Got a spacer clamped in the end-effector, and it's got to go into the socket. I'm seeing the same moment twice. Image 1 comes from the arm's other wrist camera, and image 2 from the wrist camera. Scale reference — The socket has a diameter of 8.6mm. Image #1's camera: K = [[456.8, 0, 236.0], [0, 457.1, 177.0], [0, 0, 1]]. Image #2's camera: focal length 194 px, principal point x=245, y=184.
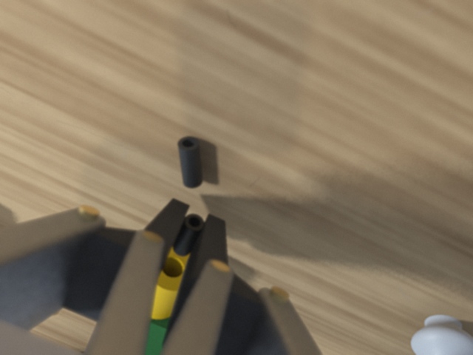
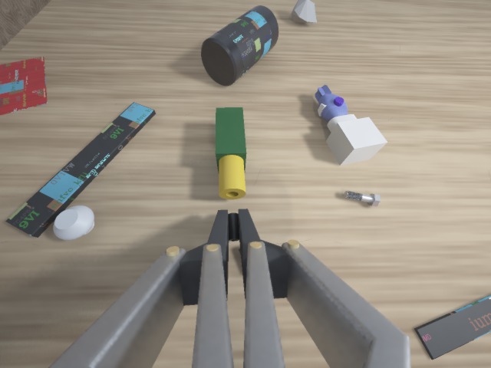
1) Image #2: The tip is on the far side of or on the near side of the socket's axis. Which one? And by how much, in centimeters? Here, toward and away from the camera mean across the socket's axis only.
0.00 cm
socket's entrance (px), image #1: x=172, y=267
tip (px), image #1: x=182, y=247
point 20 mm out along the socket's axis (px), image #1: x=185, y=240
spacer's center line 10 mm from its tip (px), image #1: x=189, y=233
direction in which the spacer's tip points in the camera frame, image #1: [-0.32, 0.60, 0.73]
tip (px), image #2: x=233, y=214
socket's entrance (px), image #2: x=232, y=194
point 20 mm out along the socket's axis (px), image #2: x=233, y=221
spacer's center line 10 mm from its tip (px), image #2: x=233, y=229
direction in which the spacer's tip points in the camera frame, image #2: [-0.06, -0.88, 0.46]
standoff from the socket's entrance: 1.48 cm
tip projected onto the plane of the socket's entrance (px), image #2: x=232, y=194
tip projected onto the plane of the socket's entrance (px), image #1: x=172, y=267
